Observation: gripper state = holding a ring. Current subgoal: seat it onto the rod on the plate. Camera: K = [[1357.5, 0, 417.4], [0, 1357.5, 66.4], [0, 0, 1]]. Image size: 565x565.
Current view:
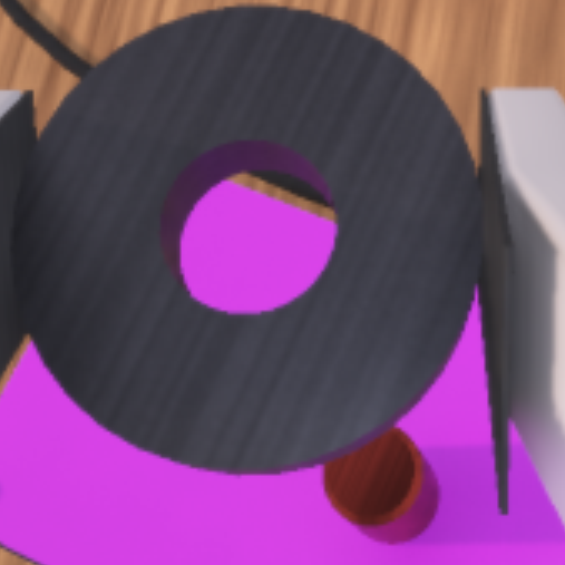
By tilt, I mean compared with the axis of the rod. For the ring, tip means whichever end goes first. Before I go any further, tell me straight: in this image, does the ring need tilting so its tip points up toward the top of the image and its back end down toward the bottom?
No

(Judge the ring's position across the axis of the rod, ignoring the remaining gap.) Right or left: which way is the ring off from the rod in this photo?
It's off to the right.

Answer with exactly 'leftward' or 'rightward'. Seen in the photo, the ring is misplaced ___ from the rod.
rightward

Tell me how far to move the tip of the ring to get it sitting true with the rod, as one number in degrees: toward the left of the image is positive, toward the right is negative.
-8°

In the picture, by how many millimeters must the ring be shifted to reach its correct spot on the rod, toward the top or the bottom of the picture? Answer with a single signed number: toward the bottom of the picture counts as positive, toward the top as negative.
+6.7 mm

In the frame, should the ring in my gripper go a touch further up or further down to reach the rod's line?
down
